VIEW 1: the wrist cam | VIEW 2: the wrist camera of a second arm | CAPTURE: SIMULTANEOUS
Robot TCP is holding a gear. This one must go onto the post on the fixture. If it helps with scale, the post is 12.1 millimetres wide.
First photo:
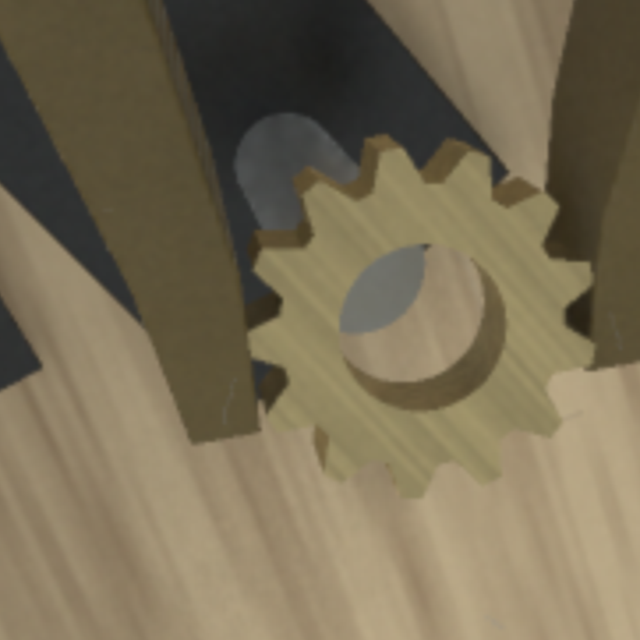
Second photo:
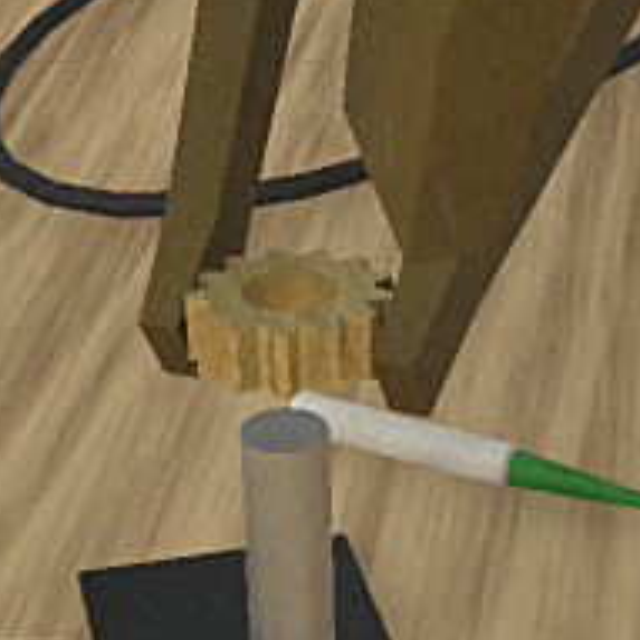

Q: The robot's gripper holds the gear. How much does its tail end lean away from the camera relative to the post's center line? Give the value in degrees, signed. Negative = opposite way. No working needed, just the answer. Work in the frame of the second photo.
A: 3.2

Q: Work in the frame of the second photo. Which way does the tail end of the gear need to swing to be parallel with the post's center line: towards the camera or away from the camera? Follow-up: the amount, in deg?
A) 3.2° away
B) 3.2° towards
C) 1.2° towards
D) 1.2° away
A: B

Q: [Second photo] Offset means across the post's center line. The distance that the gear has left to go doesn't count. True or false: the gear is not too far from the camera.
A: True

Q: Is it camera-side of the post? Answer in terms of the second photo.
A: Yes.
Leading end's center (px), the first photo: (405, 304)
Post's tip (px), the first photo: (358, 267)
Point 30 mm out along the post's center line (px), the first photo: (424, 362)
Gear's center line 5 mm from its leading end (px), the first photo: (415, 318)
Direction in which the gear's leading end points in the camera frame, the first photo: [-0.16, -0.32, 0.93]
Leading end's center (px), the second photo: (292, 351)
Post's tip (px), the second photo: (284, 430)
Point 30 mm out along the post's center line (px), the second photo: (277, 232)
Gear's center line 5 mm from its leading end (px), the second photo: (291, 317)
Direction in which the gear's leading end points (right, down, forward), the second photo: [0.07, 0.87, 0.48]
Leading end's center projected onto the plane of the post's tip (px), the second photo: (295, 434)
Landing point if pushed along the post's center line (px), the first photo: (378, 268)
